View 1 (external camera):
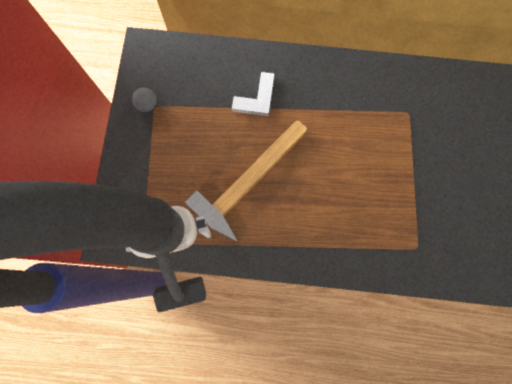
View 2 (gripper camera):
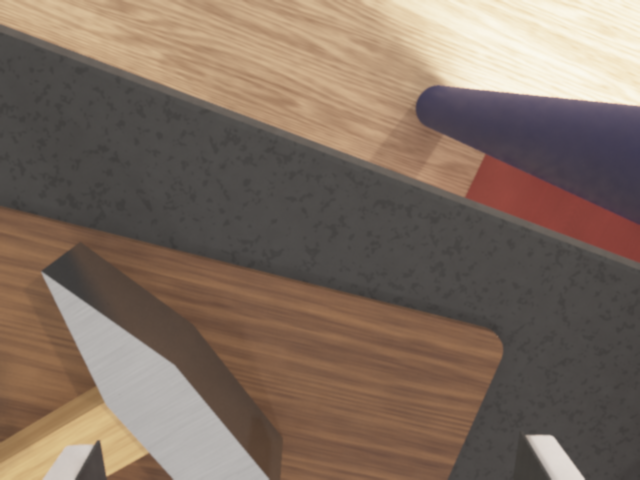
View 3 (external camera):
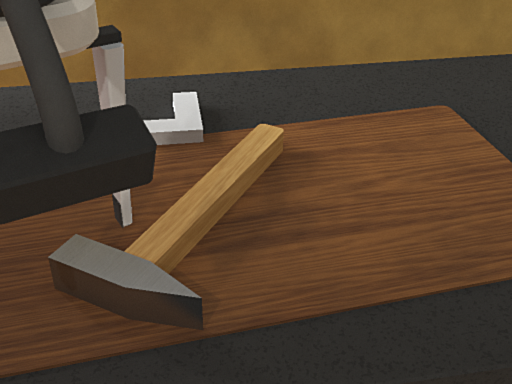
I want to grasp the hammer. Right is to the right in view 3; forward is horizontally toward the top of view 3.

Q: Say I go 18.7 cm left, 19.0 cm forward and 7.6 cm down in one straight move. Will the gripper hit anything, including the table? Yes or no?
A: No
